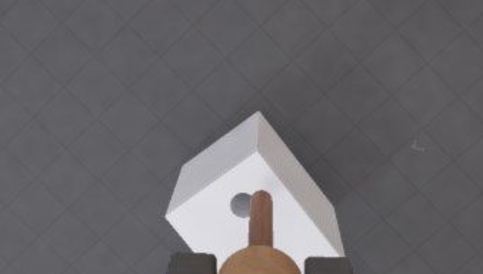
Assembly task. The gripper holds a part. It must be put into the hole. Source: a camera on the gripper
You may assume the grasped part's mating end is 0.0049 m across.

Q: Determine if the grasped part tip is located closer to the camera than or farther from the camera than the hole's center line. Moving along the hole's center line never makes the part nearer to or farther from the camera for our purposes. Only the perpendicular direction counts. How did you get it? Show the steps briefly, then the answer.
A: Tip at (261, 200), hole at (243, 205)
Gap along the axis ≈ 4.1 mm
Pushed straight in, it lands at (261, 193)
Its miss has a component of 12.6 px closer to the camera
Scale that way ≈ 4.16 px/mm
Offset = 12.6 / 4.16 = 3.0 mm
Final answer: Closer
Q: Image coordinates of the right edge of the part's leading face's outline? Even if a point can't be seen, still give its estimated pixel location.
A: (272, 201)
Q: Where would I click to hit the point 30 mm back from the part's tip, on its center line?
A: (260, 261)
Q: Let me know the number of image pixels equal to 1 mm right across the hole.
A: 4.4
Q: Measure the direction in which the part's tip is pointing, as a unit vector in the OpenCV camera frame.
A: [0.06, -0.21, 0.98]
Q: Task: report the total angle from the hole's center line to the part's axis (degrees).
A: 0 deg
